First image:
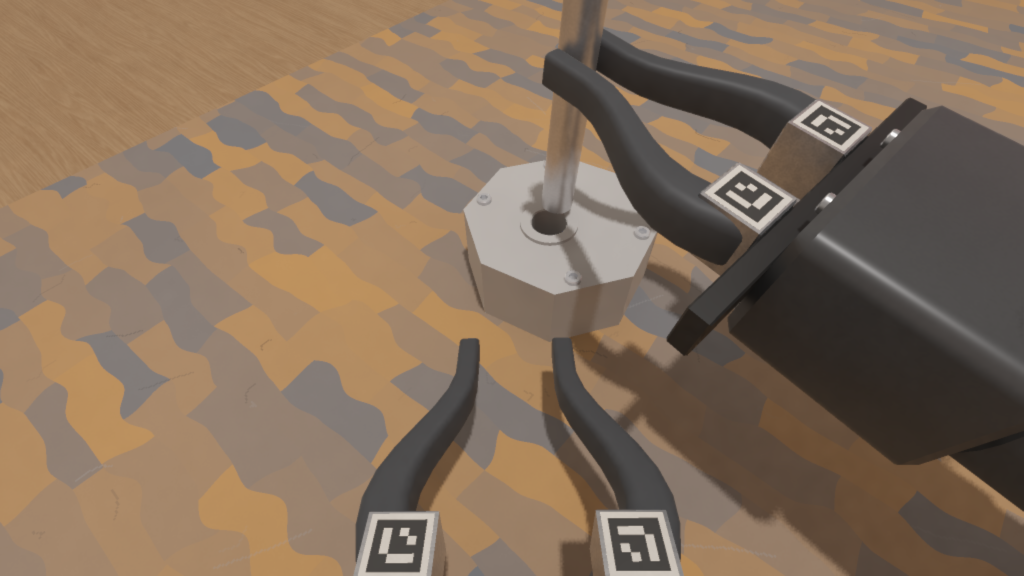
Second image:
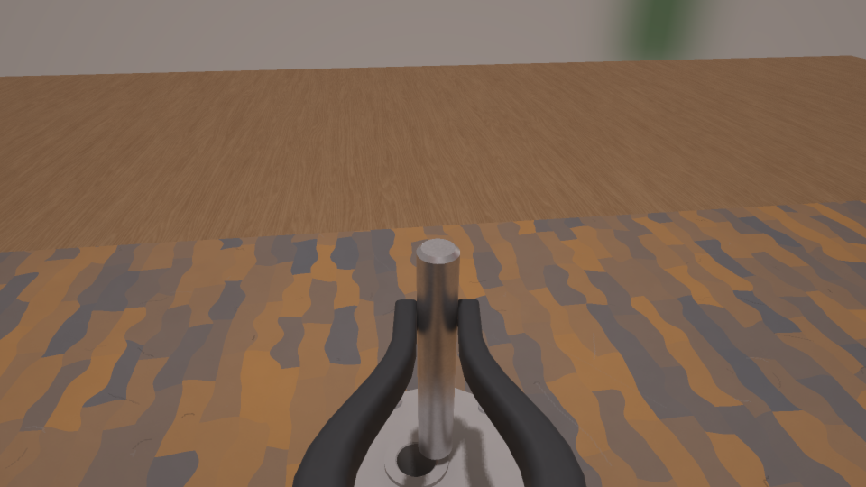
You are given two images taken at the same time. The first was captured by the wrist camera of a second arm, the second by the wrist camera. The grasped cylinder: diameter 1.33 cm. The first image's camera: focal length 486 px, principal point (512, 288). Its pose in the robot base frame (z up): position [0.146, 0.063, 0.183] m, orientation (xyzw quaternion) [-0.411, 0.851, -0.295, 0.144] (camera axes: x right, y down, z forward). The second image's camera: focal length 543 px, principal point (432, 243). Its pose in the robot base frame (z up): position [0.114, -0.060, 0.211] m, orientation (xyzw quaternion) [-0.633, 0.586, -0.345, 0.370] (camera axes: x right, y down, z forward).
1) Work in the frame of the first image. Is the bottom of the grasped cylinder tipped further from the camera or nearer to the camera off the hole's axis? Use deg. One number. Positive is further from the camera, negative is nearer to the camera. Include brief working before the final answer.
Bottom at (556, 205)
50 mm back along its center line: (571, 101)
If it were straight, that would be at (566, 98)
The difference has a component of 1.9 px nearer to the camera
At about 1.54 px/mm, that's 1.9 / 1.54 = 1.2 mm
Its top leans asin(1.2 / 50) = 1° that way, so its bottom points further from the camera
So: 1
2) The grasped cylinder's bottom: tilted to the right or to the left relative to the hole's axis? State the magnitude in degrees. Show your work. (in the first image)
Bottom at (556, 205)
50 mm back along its center line: (571, 101)
If it were straight, that would be at (566, 98)
The difference has a component of 5.2 px to the right
At about 2.84 px/mm, that's 5.2 / 2.84 = 1.8 mm
Its top leans asin(1.8 / 50) = 2° that way, so its bottom points to the left
So: Left, 2°
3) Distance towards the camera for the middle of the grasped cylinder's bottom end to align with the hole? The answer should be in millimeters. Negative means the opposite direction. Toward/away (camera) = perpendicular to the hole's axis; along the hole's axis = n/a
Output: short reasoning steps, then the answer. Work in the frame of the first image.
The first image: bottom at (556, 205), hole at (549, 221)
The second image: bottom at (435, 447), hole at (416, 458)
Let g be the gap along the axis, d the offset away from the first image's camera, and s the offset to the right in the first image
s ≈ 2.5 mm
In the first image it looks 7.3 mm out along the axis: 0.72 g + 0.69 d - 0.01 s = 7.3
In the second image it looks 7.4 mm across the axis (right is positive): 0.78 d + 0.62 s = 7.4
Solving: g = 3.0 mm, d = 7.5 mm
So: 7.5
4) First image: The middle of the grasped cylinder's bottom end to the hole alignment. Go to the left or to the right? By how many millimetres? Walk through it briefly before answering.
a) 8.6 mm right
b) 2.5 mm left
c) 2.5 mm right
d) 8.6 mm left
Bottom at (556, 205), hole at (549, 221)
Gap along the axis ≈ 3.0 mm
Pushed straight in, it lands at (555, 210)
Its miss has a component of 5.8 px to the right
Scale that way ≈ 2.3 px/mm
Offset = 5.8 / 2.3 = 2.5 mm
So: b
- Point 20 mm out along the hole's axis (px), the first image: (552, 185)
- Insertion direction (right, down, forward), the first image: [0.00, 0.62, 0.78]
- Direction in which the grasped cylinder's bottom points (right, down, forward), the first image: [-0.03, 0.60, 0.80]
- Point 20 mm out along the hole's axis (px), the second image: (415, 422)
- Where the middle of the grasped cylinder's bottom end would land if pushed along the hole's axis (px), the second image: (435, 452)
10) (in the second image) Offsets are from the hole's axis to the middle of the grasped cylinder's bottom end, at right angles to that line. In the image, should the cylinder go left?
Yes
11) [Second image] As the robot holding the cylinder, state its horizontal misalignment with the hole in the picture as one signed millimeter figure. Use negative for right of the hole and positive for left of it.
-7.3 mm
